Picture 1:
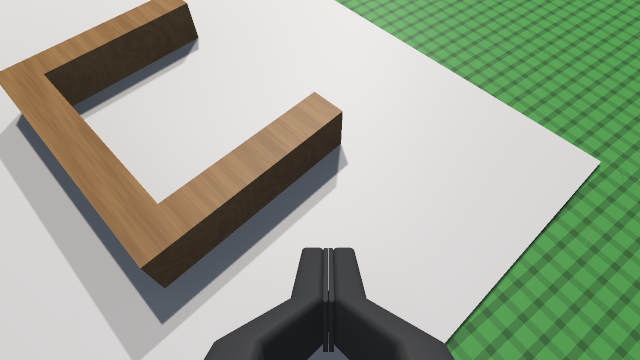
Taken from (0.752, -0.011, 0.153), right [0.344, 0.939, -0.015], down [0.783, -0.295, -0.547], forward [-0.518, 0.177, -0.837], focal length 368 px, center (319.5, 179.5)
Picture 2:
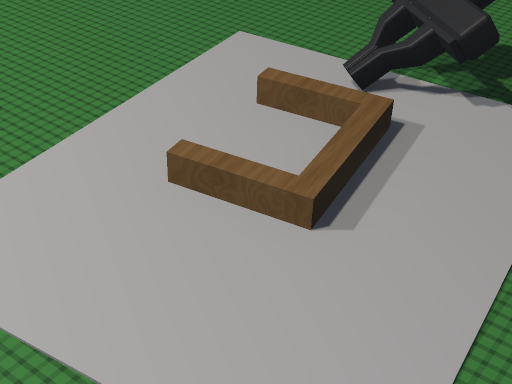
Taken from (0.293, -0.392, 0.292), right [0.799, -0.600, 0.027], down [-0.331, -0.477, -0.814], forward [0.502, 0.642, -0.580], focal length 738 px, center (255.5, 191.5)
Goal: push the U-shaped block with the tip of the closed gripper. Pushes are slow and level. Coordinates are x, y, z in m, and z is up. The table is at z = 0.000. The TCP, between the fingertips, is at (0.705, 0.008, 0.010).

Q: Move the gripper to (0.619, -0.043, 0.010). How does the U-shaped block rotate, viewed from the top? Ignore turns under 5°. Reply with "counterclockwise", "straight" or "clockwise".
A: straight

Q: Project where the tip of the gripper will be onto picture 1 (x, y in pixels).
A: (171, 148)

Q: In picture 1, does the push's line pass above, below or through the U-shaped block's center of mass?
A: Through it

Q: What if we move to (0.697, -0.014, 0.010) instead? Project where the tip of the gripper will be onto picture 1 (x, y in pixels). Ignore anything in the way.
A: (270, 270)
